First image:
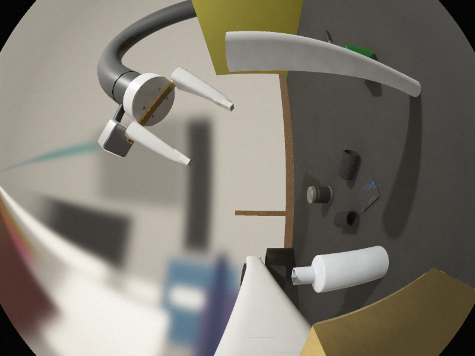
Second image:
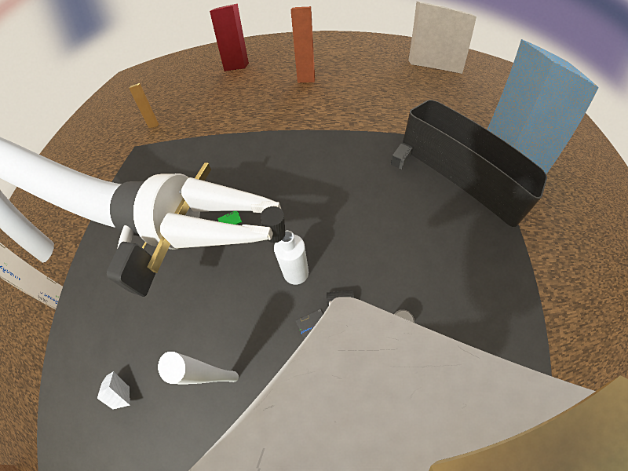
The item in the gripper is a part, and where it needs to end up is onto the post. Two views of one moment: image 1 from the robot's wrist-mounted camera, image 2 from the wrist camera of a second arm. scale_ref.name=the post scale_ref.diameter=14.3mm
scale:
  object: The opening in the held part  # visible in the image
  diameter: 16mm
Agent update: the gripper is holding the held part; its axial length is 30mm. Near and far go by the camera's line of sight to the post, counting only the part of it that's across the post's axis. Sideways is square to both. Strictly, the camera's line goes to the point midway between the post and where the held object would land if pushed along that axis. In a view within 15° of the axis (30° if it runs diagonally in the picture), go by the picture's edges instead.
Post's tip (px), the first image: [293, 276]
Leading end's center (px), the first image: [284, 278]
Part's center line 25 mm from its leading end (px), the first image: [249, 276]
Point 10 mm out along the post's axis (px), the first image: [281, 276]
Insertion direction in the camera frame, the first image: [1.00, 0.01, -0.10]
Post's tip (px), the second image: [286, 236]
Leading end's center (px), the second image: [274, 233]
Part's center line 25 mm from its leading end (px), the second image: [272, 218]
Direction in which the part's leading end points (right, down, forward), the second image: [-0.06, 0.49, 0.87]
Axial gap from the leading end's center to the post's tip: 10 mm
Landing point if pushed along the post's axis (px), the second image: [276, 239]
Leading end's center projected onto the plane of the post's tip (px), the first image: [297, 278]
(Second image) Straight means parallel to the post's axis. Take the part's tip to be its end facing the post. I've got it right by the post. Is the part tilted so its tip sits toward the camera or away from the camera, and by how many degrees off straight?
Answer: Tip away from the camera, 4°
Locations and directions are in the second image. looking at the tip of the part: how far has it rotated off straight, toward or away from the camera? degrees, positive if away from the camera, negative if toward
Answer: +4°
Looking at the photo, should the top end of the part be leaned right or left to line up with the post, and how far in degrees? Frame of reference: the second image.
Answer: Left, 5°
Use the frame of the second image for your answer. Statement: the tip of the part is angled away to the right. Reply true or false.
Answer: false
